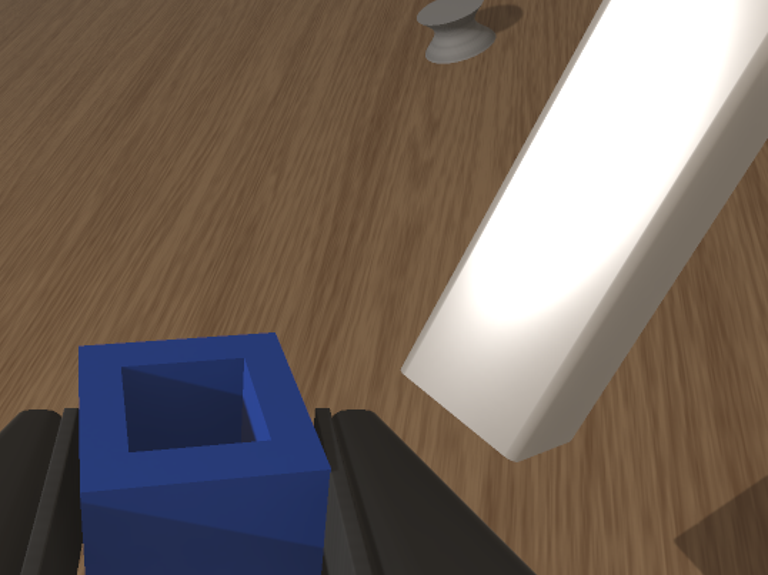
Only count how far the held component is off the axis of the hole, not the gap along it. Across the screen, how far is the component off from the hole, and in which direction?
32.5 mm to the right
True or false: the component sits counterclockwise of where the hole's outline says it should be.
True.
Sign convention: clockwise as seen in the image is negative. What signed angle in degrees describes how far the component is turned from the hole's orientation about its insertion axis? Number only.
31
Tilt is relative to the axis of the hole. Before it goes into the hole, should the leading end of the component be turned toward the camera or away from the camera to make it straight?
away
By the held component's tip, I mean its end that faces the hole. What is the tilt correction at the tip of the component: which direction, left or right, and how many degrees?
Right, 20°
